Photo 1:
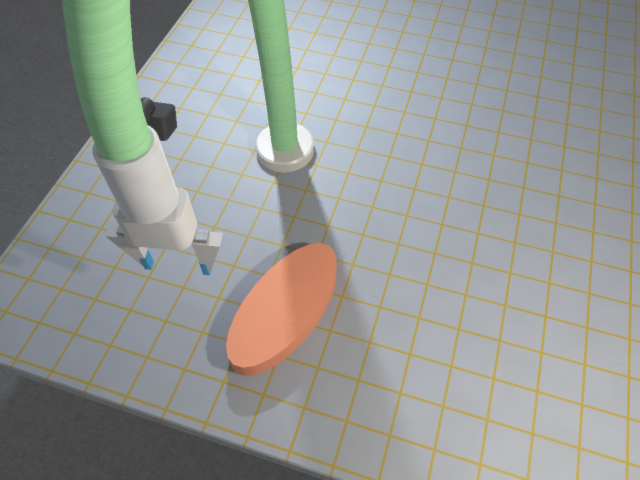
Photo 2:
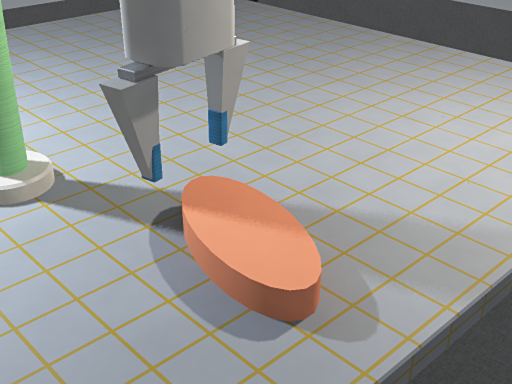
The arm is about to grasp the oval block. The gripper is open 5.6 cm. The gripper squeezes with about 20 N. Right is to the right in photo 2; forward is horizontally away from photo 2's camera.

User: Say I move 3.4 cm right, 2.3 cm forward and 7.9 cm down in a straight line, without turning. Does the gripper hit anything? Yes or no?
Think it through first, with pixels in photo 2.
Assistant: Path of the gripper's tip: (187, 159) to (242, 243)
Height above the table: 14.1 cm to 6.2 cm
Nothing is in the way.
Answer: No
